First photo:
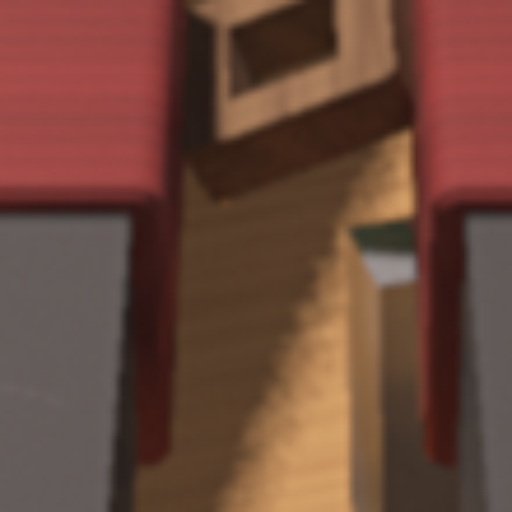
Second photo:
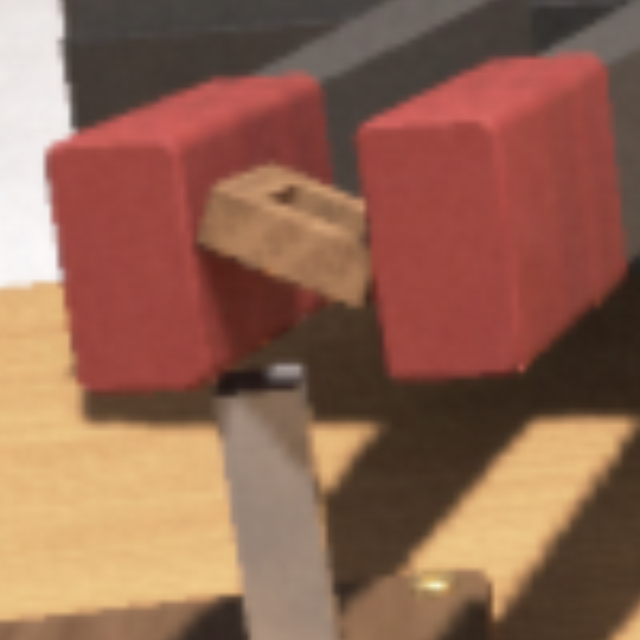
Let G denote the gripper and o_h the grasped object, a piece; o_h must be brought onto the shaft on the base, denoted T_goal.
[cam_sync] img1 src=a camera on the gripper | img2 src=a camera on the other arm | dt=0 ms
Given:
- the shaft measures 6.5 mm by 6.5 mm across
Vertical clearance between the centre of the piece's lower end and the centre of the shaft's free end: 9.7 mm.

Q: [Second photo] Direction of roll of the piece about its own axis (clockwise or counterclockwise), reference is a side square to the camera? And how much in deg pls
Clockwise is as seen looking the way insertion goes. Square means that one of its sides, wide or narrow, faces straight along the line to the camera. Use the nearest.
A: clockwise, 15°
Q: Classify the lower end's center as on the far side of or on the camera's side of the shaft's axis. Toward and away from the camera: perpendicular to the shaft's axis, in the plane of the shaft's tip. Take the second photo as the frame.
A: camera's side
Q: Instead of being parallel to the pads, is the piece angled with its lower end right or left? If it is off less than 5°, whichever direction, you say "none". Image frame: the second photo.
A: left
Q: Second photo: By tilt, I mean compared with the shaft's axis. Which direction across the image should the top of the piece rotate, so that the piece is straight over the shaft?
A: Left
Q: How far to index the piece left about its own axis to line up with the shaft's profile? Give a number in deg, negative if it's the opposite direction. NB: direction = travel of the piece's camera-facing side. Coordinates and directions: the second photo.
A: -17
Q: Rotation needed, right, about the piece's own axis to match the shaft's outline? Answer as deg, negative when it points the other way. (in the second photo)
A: 17
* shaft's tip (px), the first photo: [413, 246]
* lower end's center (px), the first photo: [314, 96]
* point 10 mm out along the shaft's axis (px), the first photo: [412, 102]
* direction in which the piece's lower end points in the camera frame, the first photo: [0.43, 0.73, 0.53]
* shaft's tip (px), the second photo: [258, 380]
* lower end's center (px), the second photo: [305, 263]
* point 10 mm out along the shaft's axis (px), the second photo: [240, 255]
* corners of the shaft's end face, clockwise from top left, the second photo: [219, 372], [302, 363], [299, 388], [213, 397]
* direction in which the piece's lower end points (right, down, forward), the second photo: [-0.34, 0.90, 0.27]
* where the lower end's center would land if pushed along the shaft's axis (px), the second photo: [321, 385]
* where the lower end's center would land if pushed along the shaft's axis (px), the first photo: [318, 233]
